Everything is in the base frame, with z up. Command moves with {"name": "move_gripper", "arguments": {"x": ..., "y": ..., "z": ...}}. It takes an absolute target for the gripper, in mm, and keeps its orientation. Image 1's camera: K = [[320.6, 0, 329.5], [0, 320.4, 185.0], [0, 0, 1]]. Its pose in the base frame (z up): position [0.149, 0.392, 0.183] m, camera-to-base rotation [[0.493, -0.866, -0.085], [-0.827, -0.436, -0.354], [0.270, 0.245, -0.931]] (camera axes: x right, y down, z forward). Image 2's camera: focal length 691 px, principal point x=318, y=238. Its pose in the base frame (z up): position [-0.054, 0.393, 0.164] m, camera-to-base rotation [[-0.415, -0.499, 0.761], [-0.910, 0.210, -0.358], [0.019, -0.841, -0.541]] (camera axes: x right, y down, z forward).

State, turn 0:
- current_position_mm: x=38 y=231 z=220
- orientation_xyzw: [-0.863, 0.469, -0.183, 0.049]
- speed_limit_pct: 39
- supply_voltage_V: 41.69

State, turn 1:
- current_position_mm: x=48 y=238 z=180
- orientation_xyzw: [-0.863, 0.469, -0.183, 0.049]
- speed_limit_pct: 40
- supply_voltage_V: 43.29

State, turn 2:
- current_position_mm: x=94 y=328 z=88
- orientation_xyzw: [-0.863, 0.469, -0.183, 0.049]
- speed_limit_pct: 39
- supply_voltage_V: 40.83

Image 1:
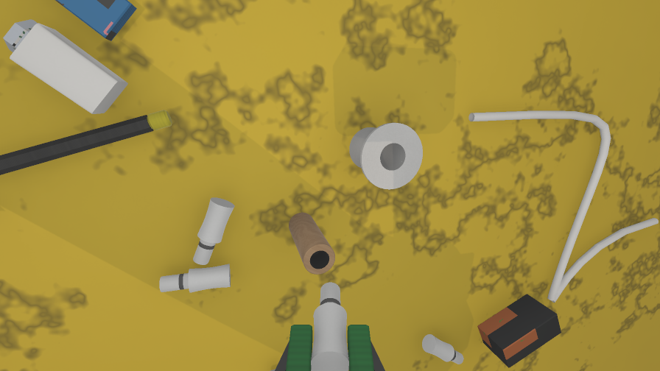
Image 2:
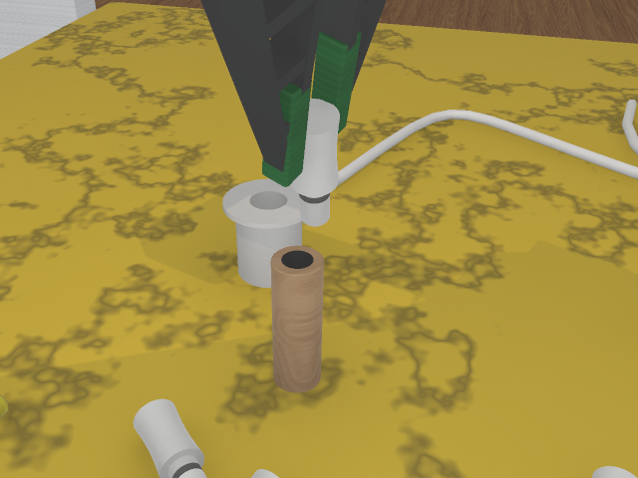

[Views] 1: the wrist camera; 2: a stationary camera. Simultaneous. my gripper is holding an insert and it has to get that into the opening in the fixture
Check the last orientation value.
[-0.863, 0.469, -0.183, 0.049]
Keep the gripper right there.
{"name": "move_gripper", "arguments": {"x": 94, "y": 328, "z": 88}}
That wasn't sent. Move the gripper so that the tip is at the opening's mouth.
{"name": "move_gripper", "arguments": {"x": 99, "y": 331, "z": 71}}
